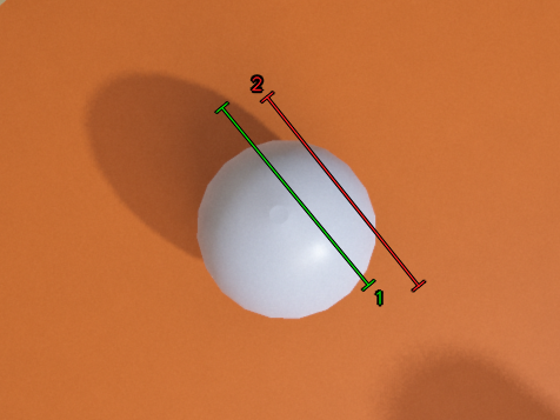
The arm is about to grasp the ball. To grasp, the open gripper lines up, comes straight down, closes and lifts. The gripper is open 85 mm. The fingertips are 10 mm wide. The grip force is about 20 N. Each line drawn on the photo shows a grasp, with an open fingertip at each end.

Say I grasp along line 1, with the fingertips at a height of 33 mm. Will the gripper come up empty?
No
